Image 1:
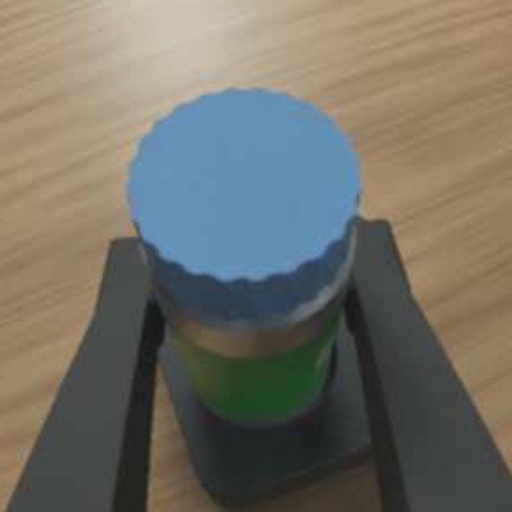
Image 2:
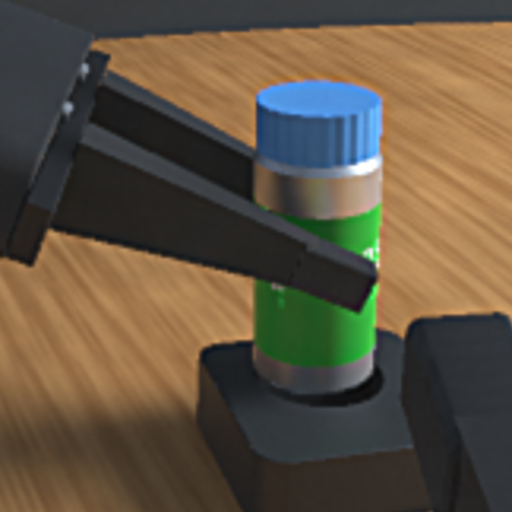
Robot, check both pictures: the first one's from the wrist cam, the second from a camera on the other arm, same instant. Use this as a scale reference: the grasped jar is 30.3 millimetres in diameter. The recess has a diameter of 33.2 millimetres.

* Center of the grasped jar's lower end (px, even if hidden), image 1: (258, 362)
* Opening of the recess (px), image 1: (263, 356)
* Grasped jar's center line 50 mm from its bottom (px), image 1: (249, 254)
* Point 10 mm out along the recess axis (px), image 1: (261, 338)
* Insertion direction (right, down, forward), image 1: [0.08, 0.50, 0.86]
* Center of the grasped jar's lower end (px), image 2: (313, 369)
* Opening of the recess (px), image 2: (319, 374)
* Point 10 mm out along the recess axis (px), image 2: (322, 338)
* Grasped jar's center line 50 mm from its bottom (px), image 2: (317, 181)
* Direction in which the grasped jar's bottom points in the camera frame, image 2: [0.06, 0.86, 0.50]
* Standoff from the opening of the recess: 1 mm
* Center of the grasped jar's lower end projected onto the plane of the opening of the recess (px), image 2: (312, 371)
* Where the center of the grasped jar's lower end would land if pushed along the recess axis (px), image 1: (258, 363)

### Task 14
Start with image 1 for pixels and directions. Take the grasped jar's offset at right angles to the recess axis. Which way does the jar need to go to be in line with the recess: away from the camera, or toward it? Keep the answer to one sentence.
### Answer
It needs to go away from the camera.

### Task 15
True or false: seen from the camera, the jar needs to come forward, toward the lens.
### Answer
False

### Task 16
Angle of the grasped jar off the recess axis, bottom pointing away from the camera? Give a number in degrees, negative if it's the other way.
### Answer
3

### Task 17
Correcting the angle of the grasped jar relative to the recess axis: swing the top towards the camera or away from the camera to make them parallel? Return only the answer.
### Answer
Away

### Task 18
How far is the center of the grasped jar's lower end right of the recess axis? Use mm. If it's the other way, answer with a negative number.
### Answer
-1

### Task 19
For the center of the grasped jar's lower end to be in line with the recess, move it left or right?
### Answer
Right
